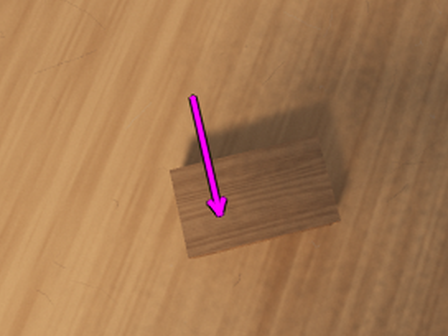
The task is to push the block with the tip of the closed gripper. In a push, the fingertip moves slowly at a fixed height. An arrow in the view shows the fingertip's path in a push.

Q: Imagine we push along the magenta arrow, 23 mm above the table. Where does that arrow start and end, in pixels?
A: From (192, 97) to (219, 213)

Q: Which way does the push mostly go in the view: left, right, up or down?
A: down

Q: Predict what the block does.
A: It slides, and turns counterclockwise by about 50° (seen from above).
